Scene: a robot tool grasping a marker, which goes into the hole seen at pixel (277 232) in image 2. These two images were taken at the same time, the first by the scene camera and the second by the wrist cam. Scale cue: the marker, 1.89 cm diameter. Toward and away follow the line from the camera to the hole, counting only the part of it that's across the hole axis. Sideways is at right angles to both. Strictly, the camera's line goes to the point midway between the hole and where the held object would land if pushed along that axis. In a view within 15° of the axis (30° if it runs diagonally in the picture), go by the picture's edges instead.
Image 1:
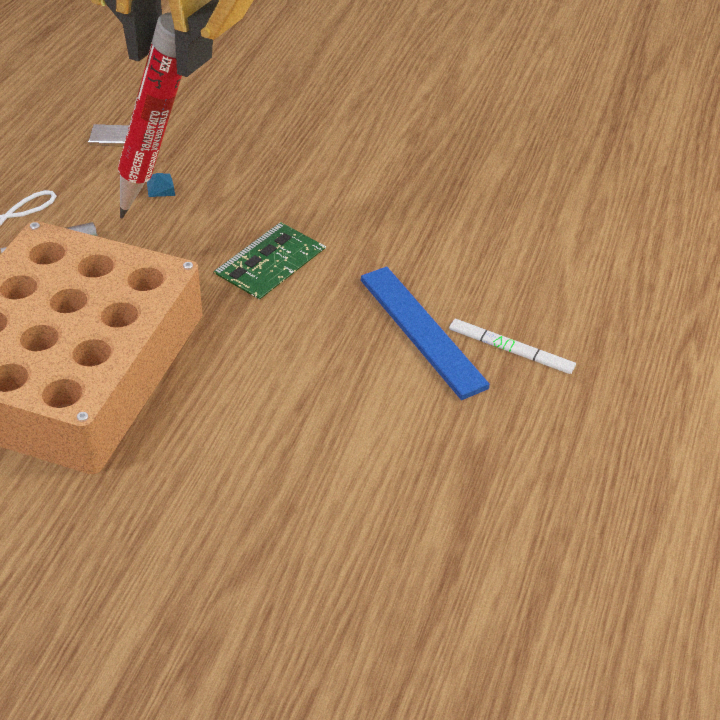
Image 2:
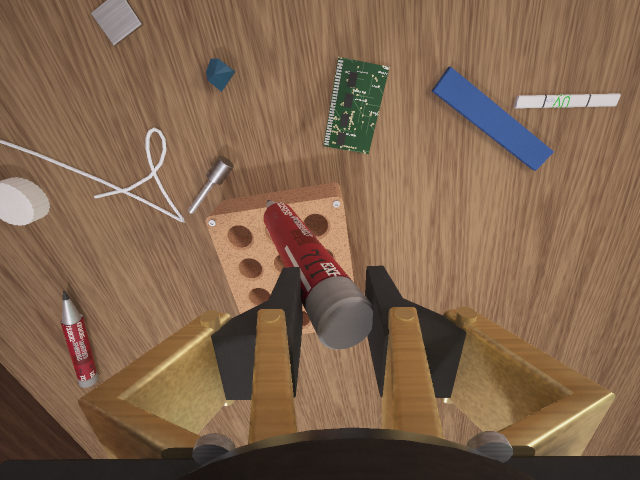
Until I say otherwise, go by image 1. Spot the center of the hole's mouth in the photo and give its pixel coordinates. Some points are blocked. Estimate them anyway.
[95, 263]

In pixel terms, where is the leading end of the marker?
[121, 217]

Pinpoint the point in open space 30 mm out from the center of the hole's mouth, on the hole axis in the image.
[87, 222]

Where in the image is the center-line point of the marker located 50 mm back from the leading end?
[139, 155]

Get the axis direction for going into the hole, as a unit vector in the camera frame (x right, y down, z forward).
[-0.03, 0.70, 0.71]

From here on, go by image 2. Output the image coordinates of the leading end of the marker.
[268, 201]

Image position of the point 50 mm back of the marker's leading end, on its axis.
[283, 224]

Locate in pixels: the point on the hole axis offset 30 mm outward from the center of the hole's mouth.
[271, 250]

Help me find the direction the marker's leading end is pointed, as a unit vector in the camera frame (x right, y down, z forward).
[-0.32, -0.38, 0.87]

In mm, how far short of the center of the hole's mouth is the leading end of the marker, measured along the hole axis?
11.5 mm

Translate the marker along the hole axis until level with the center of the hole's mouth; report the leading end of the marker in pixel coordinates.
[270, 195]

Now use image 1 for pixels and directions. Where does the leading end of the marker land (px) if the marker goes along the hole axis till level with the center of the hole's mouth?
[123, 232]

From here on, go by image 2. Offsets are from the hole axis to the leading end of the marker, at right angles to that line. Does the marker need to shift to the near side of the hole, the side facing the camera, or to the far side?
far

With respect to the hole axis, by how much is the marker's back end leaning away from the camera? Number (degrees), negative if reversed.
-11

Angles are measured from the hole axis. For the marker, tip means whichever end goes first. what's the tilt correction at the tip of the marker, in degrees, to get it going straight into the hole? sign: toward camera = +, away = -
+11°

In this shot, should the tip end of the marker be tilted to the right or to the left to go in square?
It should be tilted to the right.

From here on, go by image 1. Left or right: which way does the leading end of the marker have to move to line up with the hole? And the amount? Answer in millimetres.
left, 18.7 mm
